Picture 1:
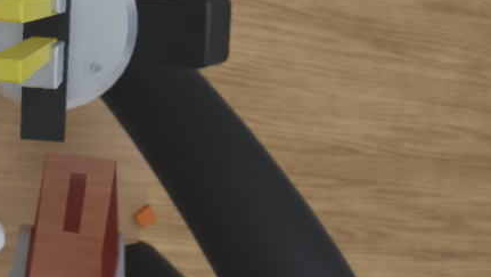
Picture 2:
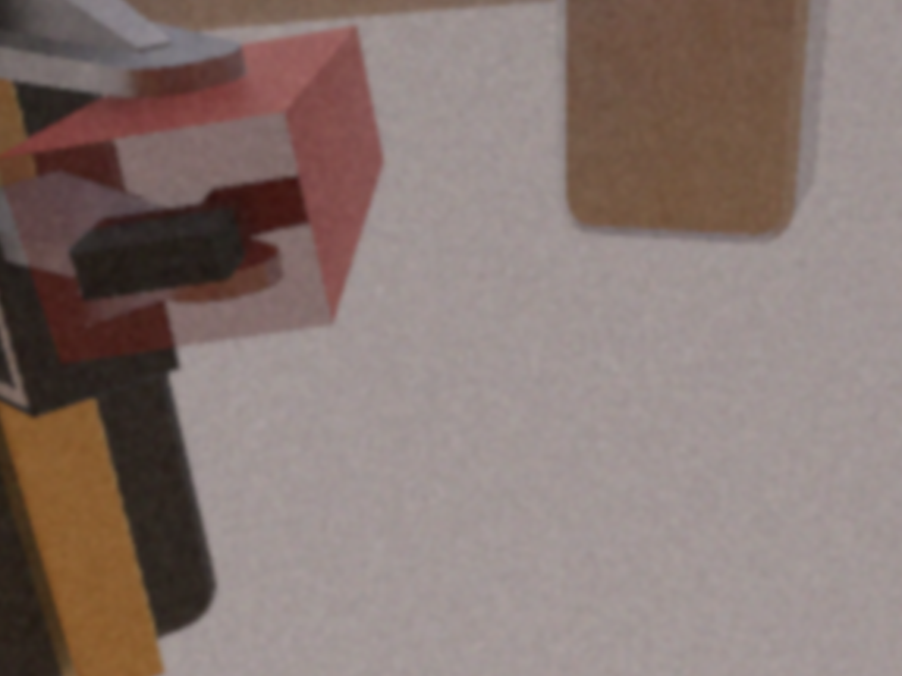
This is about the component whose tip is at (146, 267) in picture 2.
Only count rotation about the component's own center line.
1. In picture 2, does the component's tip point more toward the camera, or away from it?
toward
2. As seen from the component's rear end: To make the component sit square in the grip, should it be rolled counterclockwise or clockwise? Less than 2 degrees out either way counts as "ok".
counterclockwise
